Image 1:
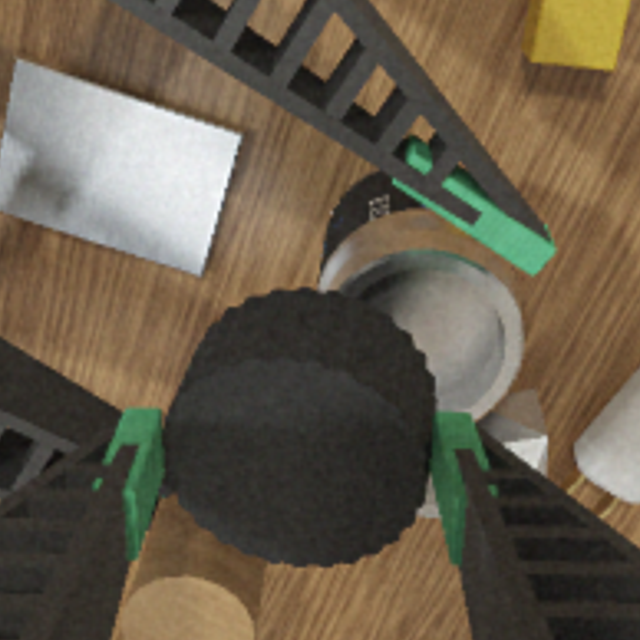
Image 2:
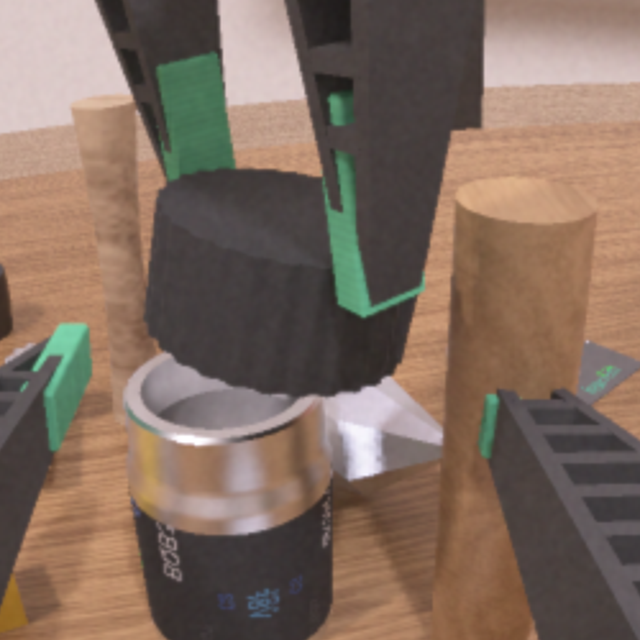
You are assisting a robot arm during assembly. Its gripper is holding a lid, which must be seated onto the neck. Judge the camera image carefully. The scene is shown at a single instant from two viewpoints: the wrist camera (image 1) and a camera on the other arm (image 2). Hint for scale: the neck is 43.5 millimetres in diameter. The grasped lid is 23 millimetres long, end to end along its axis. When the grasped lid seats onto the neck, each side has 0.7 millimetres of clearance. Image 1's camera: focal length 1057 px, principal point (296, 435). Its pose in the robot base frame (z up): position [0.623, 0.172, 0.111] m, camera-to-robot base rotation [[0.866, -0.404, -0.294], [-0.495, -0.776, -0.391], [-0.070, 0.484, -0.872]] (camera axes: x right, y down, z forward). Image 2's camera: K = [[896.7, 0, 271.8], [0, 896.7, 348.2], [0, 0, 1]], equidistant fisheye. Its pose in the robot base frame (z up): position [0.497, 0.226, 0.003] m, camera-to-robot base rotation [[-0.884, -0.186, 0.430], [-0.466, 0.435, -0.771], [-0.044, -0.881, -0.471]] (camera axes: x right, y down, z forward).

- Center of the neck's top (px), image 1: (420, 349)
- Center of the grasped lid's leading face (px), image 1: (312, 395)
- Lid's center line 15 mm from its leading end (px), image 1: (299, 443)
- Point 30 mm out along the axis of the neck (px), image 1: (425, 415)
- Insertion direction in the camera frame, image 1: [0.07, -0.48, 0.87]
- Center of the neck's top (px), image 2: (222, 383)
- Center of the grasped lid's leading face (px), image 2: (274, 327)
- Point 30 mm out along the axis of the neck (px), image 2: (212, 253)
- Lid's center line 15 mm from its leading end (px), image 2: (287, 253)
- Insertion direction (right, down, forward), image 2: [0.04, 0.88, 0.47]
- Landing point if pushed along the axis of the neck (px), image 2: (279, 427)
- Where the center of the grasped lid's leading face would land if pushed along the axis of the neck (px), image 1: (318, 349)
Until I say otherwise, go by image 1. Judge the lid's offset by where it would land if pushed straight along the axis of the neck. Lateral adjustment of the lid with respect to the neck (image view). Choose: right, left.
Right
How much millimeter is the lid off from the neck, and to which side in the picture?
21.5 mm to the left
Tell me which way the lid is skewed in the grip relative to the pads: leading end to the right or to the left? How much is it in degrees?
9.0° right
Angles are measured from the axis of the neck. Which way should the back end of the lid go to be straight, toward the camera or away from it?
Toward the camera, by 9.3°.
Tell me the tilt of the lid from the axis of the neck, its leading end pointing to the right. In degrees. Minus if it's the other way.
+6.2
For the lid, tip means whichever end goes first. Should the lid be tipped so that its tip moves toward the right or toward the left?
Its tip should move toward the left.
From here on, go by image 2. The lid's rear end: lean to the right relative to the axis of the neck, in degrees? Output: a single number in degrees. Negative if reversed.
+11.1
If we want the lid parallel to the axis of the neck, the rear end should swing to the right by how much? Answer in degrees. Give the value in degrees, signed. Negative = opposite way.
-11.1
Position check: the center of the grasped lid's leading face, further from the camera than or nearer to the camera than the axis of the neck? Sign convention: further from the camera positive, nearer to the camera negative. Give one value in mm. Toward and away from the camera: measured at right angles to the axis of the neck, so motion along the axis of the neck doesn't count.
-18.4
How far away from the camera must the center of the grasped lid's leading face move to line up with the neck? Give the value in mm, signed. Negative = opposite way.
+18.4
